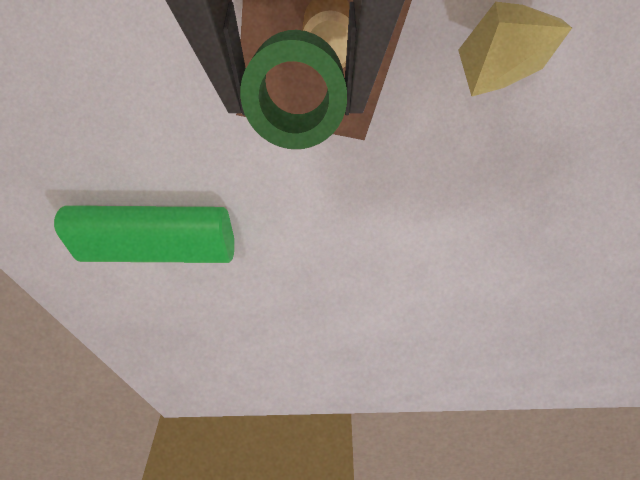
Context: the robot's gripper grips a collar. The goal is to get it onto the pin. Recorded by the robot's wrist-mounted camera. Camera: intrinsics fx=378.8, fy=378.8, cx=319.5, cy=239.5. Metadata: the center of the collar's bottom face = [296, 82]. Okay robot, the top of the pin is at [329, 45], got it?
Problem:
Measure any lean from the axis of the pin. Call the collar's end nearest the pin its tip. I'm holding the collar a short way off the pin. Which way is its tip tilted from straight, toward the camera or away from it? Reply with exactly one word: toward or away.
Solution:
away
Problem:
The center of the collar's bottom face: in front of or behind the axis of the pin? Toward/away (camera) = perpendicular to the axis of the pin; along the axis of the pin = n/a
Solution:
Behind
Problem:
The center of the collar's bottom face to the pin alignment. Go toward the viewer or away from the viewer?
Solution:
Toward
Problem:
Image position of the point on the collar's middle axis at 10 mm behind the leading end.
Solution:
[295, 92]
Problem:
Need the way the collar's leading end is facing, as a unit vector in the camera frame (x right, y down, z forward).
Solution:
[0.00, -0.60, 0.80]
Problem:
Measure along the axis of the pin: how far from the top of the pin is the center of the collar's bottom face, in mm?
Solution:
13 mm
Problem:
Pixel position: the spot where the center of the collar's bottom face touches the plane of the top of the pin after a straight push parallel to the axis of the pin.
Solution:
[299, 65]
